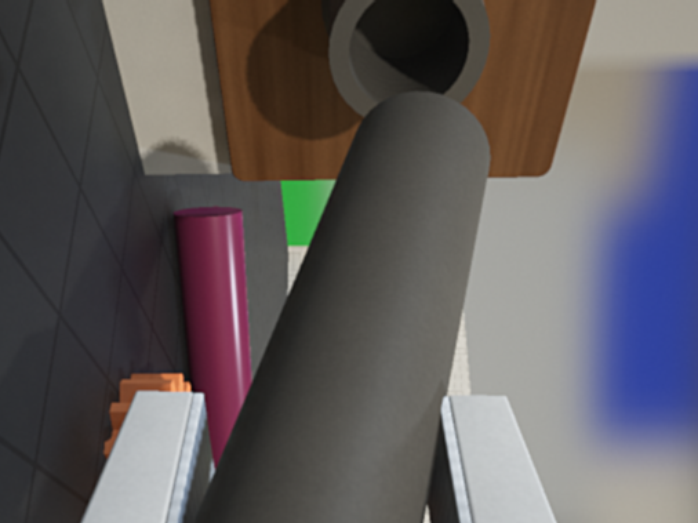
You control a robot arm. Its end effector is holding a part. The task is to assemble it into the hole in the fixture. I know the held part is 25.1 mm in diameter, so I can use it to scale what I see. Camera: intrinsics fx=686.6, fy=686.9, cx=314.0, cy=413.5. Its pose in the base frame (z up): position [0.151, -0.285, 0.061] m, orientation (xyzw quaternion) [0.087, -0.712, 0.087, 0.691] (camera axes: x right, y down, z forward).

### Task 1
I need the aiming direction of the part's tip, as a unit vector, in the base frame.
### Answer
[-0.40, -0.89, 0.24]
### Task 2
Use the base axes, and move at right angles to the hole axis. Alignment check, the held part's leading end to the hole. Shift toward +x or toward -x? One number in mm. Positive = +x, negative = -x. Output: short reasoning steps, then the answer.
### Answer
Move to the right ≈ 1.0 mm, along [0.21, -0.09, 0.97]
Move further from the camera ≈ 1.2 mm, along [-0.89, 0.40, 0.22]
x: 1.0 × 0.21 + 1.2 × -0.89 = -0.9 mm
Answer: -0.9
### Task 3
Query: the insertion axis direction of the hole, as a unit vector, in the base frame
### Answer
[-0.41, -0.91, 0.00]
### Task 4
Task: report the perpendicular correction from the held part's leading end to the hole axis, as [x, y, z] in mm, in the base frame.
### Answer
[-0.9, 0.4, 1.3]
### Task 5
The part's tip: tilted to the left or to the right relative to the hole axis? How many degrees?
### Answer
Right, 13°
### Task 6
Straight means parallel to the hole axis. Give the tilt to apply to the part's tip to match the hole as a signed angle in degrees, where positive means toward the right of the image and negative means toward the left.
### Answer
-13°
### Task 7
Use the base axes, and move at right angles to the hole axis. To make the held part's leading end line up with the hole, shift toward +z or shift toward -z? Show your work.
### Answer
Move to the right ≈ 1.0 mm, along [0.21, -0.09, 0.97]
Move further from the camera ≈ 1.2 mm, along [-0.89, 0.40, 0.22]
z: 1.0 × 0.97 + 1.2 × 0.22 = 1.2 mm
Answer: +z
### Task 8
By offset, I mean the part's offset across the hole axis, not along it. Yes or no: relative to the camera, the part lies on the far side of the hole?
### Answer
No
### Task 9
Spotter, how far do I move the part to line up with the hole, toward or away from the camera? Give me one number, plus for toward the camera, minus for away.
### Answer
-1.2 mm
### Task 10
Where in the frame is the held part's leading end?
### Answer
(419, 159)
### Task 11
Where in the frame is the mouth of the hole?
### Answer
(408, 51)
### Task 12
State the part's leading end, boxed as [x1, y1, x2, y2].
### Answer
[352, 91, 489, 218]
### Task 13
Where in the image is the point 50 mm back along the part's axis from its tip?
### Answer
(360, 356)
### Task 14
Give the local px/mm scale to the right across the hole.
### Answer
4.6
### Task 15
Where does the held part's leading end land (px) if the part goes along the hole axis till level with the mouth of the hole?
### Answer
(403, 47)
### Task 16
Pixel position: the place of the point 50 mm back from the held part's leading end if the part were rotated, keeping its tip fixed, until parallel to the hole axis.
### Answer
(448, 363)
